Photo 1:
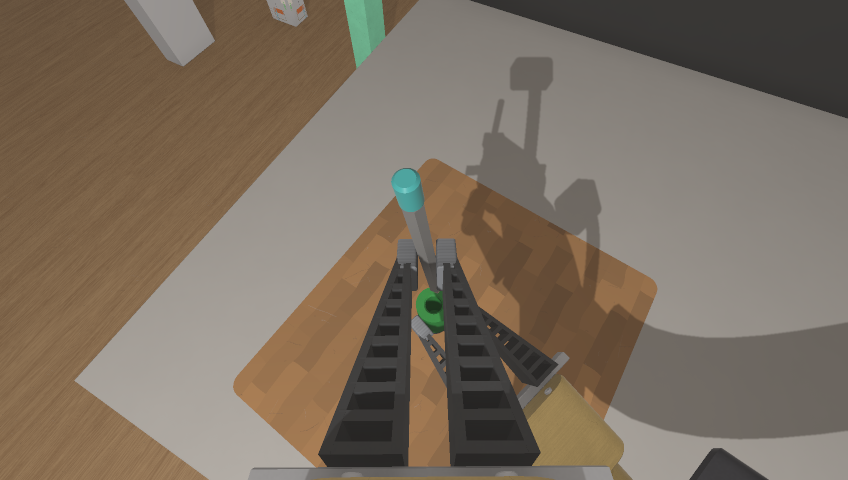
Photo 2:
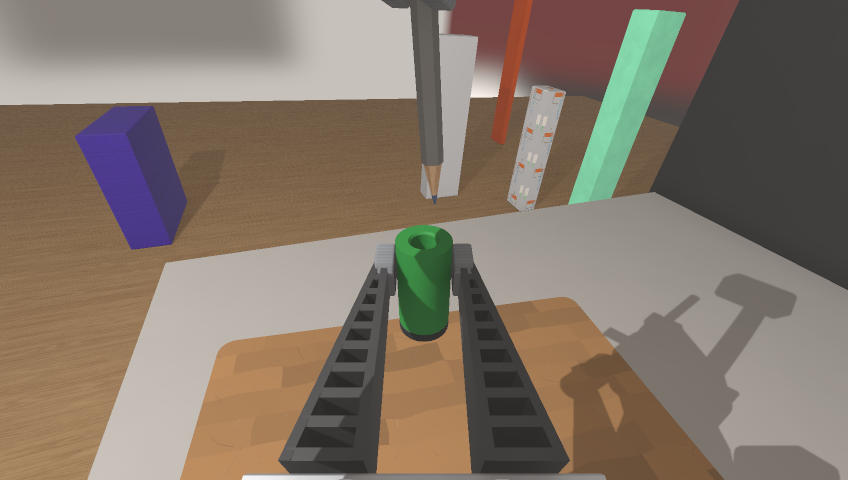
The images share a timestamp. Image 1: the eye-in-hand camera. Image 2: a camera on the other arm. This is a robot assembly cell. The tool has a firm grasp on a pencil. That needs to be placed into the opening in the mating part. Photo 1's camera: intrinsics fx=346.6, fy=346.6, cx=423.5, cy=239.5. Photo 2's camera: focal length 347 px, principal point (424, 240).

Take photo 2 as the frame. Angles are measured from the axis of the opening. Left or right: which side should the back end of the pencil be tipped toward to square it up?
Right

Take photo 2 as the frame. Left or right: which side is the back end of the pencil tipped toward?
Left

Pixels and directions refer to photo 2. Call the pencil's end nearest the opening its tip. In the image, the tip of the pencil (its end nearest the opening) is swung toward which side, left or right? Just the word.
right

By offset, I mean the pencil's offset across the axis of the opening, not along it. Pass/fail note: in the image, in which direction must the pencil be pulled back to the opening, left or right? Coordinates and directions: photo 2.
Left

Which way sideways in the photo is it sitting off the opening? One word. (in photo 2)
right

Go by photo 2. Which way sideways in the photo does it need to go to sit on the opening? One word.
left
